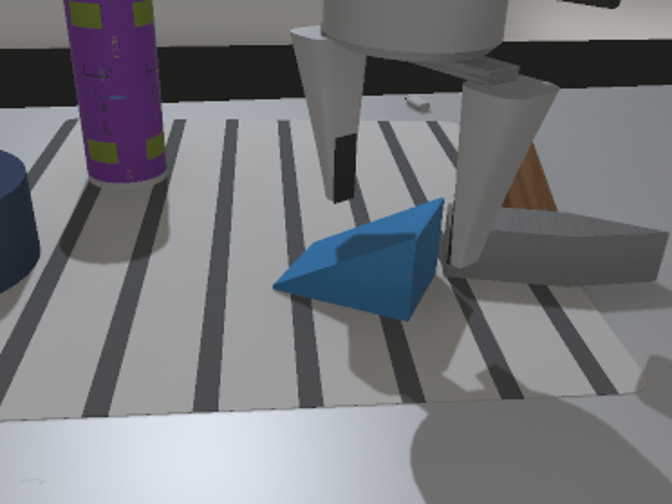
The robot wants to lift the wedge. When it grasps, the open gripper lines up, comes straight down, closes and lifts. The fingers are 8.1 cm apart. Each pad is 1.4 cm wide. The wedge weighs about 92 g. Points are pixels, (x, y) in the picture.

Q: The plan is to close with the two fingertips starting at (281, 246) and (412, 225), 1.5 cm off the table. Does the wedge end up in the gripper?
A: No
